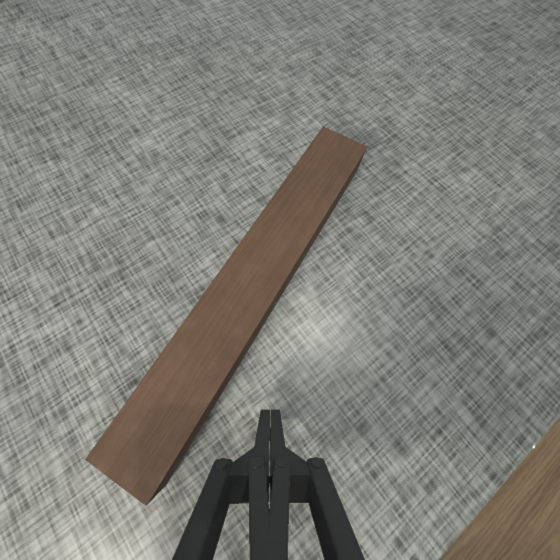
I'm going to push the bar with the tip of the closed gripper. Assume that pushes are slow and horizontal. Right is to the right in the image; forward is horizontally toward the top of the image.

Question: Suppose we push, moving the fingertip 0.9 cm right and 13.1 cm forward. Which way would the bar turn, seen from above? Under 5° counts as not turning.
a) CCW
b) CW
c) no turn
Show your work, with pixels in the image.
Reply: The push goes from [270, 421] to [284, 217].
In the image, it goes mostly up.
The center of mass is at [257, 277].
The push's line passes right of the center of mass.
Pushing up, right of the center of mass, turns it counterclockwise.
Answer: a
